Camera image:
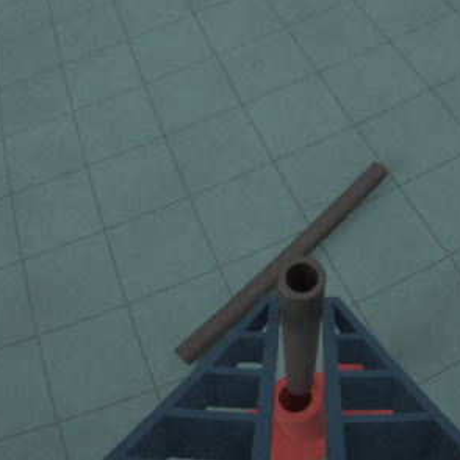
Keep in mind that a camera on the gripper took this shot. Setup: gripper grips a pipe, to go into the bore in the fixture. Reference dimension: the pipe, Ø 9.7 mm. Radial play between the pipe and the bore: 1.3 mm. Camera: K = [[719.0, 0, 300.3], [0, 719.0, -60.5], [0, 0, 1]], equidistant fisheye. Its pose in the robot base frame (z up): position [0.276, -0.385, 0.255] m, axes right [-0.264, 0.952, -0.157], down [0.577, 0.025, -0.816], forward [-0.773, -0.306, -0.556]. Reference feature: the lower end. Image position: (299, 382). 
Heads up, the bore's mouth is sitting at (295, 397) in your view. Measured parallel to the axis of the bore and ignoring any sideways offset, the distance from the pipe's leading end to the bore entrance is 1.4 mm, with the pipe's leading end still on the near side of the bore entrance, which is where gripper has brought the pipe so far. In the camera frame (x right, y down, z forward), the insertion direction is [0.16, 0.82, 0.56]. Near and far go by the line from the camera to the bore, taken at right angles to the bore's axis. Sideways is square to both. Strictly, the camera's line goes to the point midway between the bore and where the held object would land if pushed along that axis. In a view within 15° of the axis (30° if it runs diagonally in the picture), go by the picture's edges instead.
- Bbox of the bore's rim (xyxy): [278, 382, 312, 412]
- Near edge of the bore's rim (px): (302, 411)
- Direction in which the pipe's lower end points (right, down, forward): [0.00, 0.70, 0.71]
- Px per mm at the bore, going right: 2.8
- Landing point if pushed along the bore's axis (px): (300, 383)
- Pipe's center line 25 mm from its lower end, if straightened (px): (287, 357)
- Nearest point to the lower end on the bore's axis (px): (294, 396)
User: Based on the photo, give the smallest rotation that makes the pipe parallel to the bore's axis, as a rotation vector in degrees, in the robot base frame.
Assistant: [12, -8, 0]
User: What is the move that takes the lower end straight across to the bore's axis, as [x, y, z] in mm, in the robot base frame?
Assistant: [5.7, -0.3, 0.0]
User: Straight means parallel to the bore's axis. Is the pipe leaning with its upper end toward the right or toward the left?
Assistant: Its upper end is leaning toward the right.
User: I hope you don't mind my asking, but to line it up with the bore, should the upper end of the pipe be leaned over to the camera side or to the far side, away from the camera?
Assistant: Far side
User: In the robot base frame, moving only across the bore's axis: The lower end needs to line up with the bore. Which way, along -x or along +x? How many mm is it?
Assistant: 5.7 mm +x
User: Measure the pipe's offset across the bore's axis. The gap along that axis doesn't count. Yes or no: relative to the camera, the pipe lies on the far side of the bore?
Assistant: Yes
